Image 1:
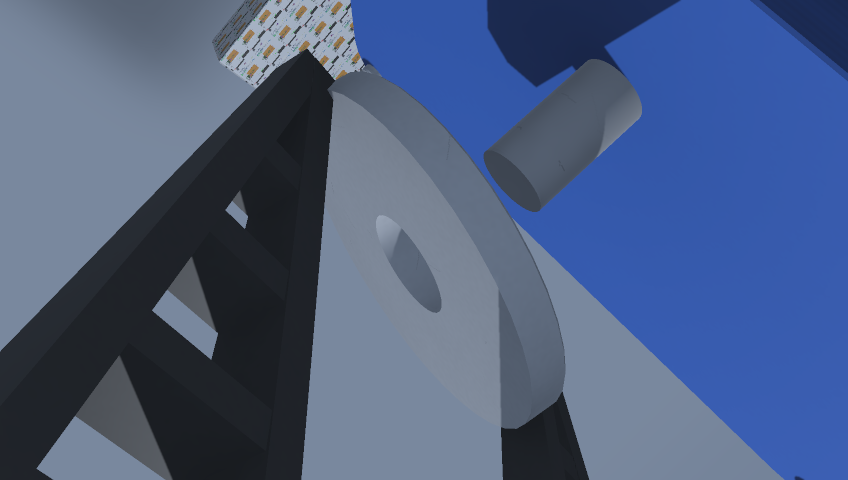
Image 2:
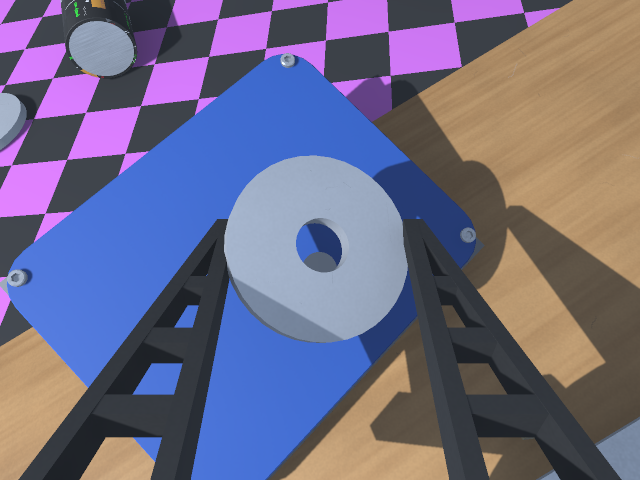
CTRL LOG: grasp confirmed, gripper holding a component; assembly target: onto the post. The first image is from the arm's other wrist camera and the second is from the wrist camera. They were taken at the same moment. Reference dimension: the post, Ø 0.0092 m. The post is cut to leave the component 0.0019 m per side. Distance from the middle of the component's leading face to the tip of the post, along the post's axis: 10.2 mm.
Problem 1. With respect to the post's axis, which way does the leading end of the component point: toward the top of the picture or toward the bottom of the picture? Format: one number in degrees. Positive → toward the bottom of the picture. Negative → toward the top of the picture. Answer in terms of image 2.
1
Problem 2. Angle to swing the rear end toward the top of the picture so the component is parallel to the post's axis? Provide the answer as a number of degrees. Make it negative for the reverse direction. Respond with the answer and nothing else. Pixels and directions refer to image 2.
-1
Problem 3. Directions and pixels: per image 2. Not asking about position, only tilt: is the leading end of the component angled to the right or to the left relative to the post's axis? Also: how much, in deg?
11° left
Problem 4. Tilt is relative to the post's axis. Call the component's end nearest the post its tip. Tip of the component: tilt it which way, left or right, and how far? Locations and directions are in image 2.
11° to the right
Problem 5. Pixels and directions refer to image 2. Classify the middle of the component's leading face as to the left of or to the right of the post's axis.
Left
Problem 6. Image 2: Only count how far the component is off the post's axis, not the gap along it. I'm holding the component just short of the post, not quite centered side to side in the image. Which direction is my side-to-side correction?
Rightward.
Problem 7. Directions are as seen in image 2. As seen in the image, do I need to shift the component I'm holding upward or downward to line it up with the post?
downward
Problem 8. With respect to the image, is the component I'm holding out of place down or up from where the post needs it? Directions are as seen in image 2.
up
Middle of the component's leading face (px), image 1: (440, 243)
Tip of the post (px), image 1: (511, 181)
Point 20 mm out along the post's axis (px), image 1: (383, 298)
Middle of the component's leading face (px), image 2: (316, 249)
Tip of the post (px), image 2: (319, 269)
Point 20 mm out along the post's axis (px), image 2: (329, 254)
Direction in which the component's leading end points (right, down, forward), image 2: [-0.30, 0.23, 0.93]
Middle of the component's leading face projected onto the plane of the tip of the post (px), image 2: (312, 257)
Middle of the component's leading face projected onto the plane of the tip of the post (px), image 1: (503, 187)
